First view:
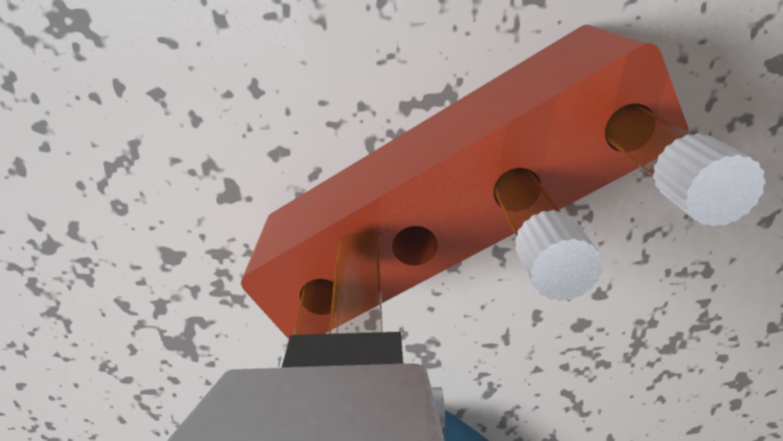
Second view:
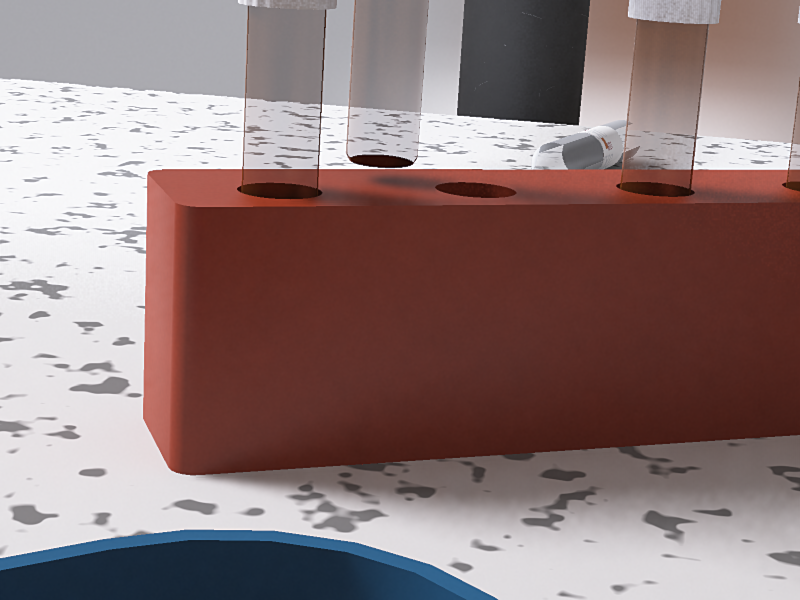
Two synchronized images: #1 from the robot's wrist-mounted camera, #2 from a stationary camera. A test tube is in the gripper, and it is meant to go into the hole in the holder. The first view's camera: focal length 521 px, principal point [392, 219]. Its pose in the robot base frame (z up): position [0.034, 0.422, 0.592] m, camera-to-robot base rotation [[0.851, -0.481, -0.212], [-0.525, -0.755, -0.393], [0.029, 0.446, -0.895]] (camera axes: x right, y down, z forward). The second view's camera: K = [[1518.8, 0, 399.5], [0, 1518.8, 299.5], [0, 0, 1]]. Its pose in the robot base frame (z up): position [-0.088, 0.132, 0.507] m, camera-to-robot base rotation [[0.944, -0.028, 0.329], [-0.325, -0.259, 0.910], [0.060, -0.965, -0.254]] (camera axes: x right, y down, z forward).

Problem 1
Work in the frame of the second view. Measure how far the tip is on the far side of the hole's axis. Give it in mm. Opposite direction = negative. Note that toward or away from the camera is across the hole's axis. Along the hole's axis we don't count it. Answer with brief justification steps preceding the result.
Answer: The second view: tip at [381, 161], hole at [475, 189]
The first view: tip at [358, 248], hole at [414, 246]
Let g be the gap along the axis, d the offset away from the second view's camera, and s the offset to the right in the second view
s ≈ -15.5 mm
In the second view it looks 3.6 mm out along the axis: 0.98 g + 0.18 d + 0.01 s = 3.6
In the first view it looks -1.4 mm out along the axis: 0.5 g - 0.87 d - 0.05 s = -1.4
Solving: g = 3.1 mm, d = 4.3 mm
Answer: 4.3

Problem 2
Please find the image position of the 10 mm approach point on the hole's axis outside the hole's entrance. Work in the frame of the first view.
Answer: [417, 264]

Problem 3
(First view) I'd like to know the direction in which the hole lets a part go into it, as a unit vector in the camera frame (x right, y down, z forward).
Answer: [-0.03, -0.45, 0.89]

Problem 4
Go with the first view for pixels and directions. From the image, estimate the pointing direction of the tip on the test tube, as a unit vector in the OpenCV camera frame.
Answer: [-0.04, -0.48, 0.88]

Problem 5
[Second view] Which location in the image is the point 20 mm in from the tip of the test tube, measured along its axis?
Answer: [389, 37]

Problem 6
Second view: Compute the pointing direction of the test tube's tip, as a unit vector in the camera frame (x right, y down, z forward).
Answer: [-0.07, 0.95, 0.29]

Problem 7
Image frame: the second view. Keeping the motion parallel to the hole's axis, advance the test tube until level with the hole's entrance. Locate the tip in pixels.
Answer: [380, 179]

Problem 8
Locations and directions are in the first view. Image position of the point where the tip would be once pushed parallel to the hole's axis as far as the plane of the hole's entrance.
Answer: [358, 243]

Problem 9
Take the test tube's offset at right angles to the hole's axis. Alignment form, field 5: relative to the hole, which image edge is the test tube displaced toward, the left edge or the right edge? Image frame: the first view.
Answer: Left edge

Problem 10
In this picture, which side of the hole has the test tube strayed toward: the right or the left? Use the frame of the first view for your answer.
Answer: It has strayed toward the left.

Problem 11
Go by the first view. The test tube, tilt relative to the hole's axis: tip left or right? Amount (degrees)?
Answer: Left, 1°

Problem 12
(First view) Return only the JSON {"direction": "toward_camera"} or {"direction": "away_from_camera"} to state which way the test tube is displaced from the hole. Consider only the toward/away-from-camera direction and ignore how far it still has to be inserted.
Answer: {"direction": "toward_camera"}
